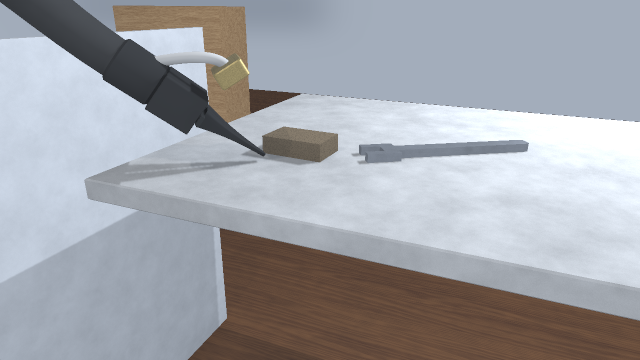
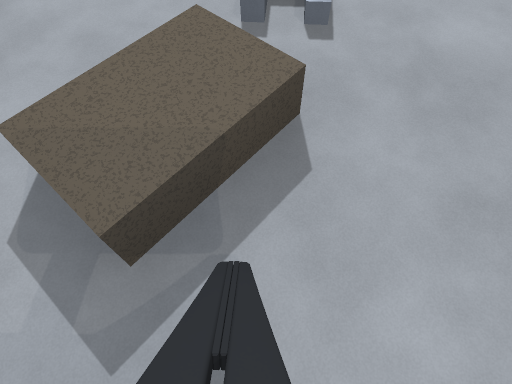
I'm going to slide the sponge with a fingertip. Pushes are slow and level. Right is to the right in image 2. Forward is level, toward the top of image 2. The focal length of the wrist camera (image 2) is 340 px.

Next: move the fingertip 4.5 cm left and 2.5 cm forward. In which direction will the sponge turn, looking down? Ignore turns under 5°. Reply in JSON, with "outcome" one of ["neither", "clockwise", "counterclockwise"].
{"outcome": "clockwise"}

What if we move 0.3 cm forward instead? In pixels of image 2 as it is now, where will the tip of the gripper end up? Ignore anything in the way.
(234, 258)

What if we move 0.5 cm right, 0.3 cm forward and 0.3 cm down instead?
(249, 260)
